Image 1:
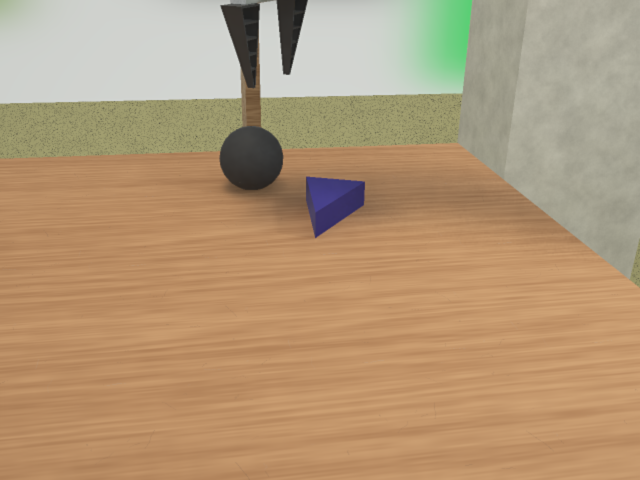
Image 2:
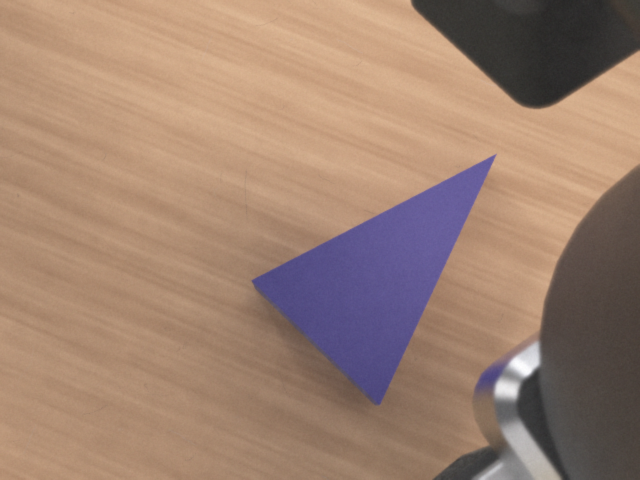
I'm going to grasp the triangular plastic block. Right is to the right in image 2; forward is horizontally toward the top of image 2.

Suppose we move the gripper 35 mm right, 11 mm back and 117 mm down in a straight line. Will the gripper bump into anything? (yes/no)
yes
